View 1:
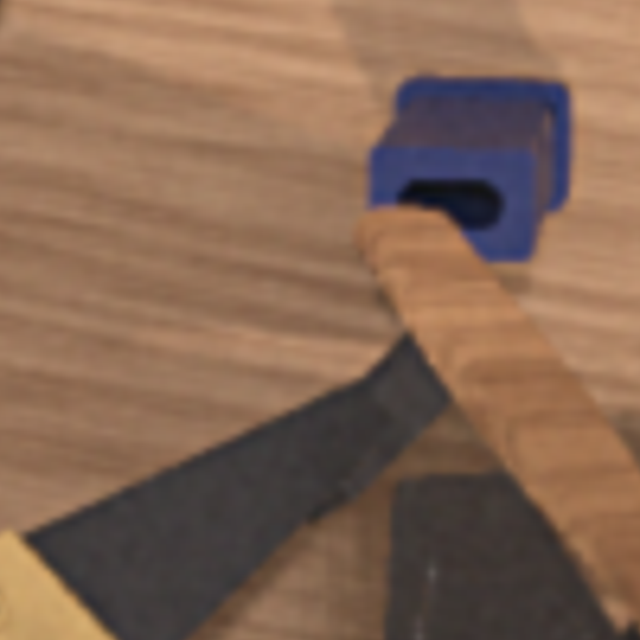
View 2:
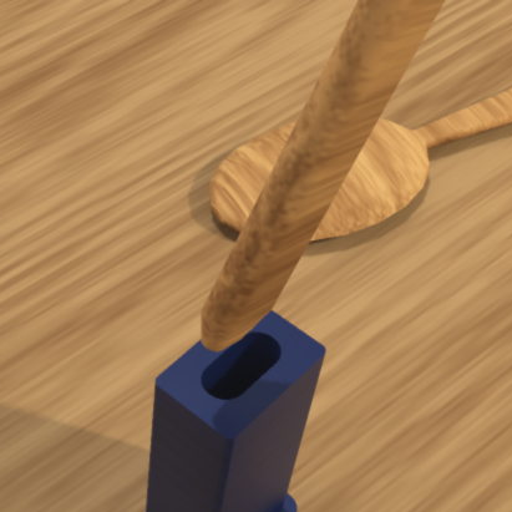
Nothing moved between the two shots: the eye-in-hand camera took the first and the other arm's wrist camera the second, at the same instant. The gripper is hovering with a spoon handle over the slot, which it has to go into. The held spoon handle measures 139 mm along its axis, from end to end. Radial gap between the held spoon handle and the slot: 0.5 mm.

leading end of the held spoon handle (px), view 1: (392, 221)
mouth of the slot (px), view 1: (450, 204)
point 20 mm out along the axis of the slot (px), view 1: (428, 244)
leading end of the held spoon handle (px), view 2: (222, 337)
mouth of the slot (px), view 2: (241, 365)
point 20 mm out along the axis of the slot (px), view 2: (263, 241)
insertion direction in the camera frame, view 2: [0.00, 0.60, 0.80]
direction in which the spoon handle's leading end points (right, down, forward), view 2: [-0.31, 0.70, 0.64]
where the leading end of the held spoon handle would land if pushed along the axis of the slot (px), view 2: (214, 390)
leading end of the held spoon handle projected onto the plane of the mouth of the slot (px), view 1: (404, 203)

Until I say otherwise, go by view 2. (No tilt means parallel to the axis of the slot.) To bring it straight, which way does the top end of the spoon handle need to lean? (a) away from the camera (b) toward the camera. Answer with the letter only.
b

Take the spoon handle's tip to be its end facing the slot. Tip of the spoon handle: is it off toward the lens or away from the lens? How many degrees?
Toward the lens, 14°

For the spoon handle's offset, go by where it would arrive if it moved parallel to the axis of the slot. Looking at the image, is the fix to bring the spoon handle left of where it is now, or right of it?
The fix is to bring it right.

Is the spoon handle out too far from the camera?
No

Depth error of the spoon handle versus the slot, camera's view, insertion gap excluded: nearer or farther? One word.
nearer

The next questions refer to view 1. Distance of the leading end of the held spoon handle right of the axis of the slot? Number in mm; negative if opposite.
-4.7

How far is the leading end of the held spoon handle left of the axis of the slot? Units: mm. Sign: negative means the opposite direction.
4.7
